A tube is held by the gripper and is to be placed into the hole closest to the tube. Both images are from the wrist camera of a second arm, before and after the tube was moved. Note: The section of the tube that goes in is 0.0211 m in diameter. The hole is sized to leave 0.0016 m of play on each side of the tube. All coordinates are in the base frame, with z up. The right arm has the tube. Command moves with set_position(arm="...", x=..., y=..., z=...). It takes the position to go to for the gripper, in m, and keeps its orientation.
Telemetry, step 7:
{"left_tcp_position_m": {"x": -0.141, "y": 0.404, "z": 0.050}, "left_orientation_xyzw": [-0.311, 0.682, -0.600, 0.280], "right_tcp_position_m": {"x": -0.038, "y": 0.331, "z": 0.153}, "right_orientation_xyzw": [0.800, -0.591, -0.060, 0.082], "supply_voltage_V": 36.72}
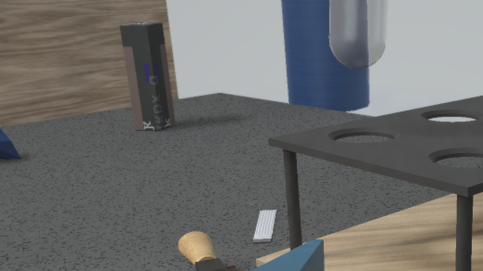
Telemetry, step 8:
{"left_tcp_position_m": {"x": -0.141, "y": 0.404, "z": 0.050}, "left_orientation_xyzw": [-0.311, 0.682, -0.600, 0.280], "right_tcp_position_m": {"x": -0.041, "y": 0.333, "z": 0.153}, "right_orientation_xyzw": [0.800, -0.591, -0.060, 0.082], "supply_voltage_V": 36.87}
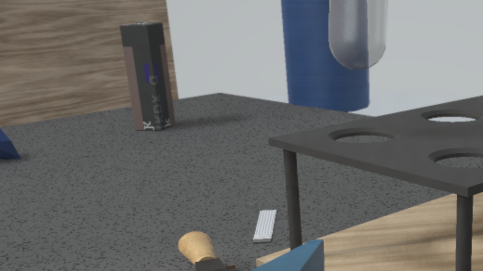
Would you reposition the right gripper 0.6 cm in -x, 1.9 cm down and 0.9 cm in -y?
set_position(arm="right", x=-0.047, y=0.324, z=0.134)
